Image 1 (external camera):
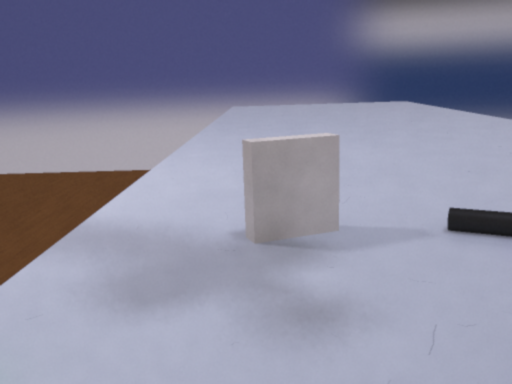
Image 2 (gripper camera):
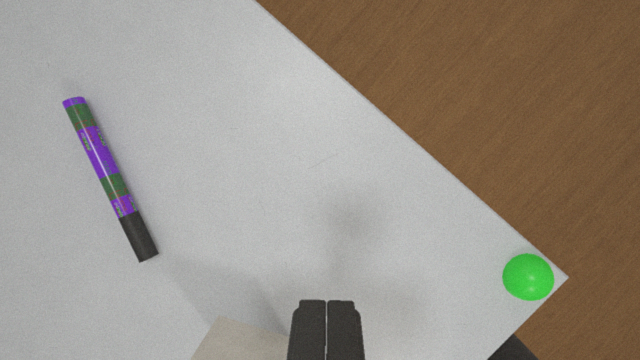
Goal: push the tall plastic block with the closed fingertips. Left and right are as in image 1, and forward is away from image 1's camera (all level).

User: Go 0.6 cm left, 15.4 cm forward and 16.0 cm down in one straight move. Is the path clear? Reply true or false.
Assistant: false
